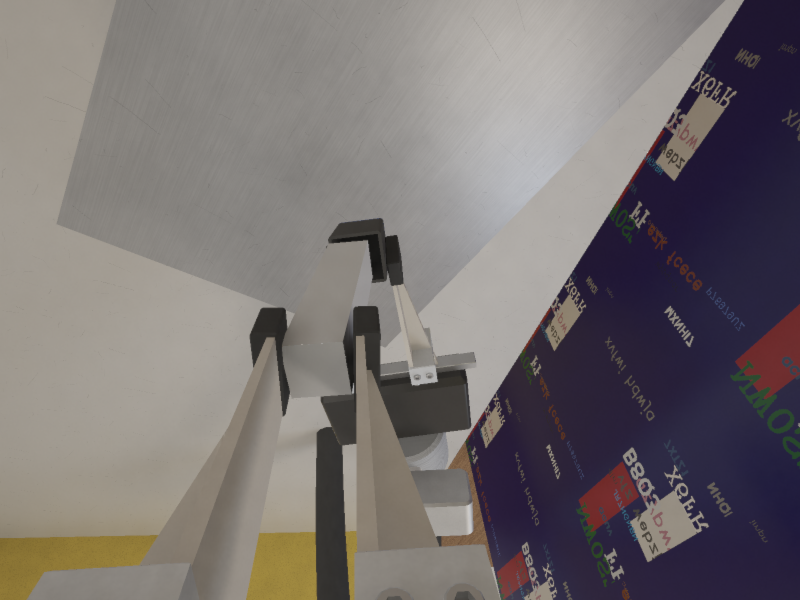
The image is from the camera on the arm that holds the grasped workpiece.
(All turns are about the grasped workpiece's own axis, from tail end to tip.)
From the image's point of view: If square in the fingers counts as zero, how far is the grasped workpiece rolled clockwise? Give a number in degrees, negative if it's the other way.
-6.9
